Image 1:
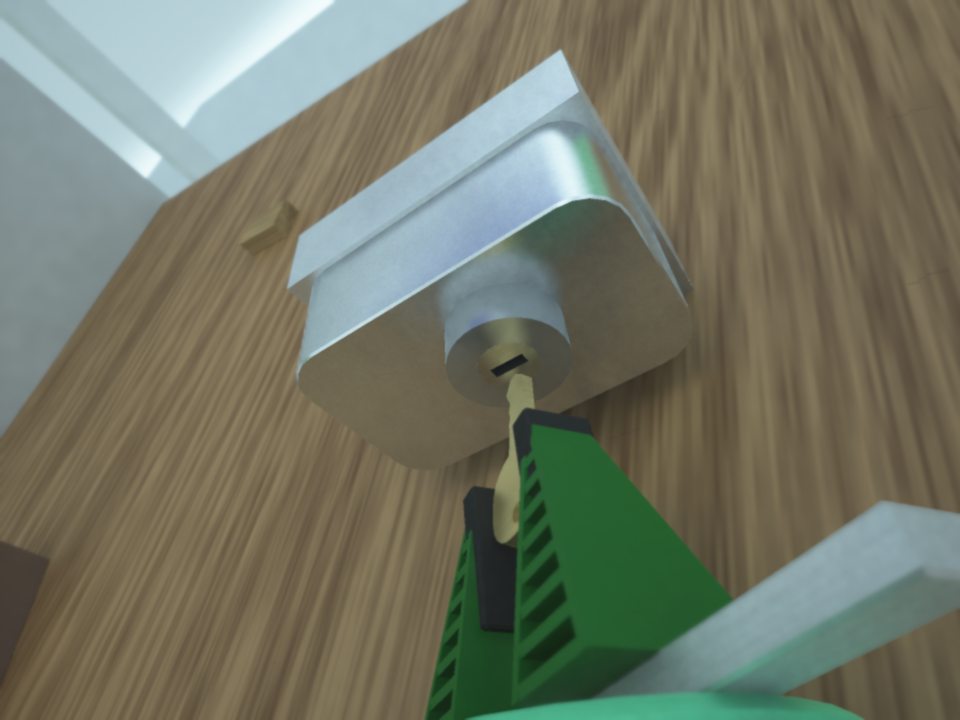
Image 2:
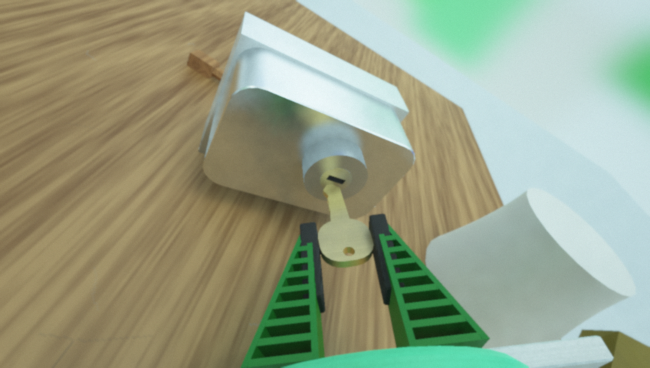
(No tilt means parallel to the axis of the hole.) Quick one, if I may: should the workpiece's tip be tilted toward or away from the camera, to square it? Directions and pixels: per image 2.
Toward
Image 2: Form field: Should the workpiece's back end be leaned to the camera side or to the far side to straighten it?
The back end should be leaned 5.8° to the far side.
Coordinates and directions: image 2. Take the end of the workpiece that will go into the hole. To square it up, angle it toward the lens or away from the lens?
Toward the lens
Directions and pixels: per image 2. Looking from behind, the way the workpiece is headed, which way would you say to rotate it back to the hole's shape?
Clockwise.
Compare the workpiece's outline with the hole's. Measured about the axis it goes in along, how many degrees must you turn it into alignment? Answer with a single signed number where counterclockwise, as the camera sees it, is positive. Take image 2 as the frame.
-29.4 degrees
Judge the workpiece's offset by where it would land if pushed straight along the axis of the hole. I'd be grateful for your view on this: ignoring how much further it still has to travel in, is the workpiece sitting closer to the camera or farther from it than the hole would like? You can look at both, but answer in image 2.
farther
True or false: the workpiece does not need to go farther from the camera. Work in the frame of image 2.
True
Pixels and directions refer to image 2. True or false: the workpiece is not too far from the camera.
False
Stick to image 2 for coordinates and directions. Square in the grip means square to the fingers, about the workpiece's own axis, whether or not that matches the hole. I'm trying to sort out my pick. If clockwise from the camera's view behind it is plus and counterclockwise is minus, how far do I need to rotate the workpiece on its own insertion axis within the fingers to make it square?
-4.4°
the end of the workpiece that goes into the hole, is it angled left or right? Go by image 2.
left
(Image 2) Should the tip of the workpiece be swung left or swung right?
It should be swung right.
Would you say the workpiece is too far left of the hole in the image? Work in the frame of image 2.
Yes
